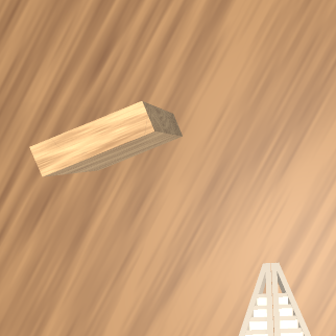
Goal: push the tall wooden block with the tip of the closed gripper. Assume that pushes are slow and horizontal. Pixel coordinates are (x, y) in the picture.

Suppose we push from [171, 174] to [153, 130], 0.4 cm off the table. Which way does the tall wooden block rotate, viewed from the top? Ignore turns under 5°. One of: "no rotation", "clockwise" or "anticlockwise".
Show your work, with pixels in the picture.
In the picture, it goes mostly up.
The center of mass is at [117, 140]. Projected to the push's height, it's at [134, 142].
The push's line passes right of the center of mass.
Pushing up, right of the center of mass, turns it counterclockwise.
Answer: anticlockwise
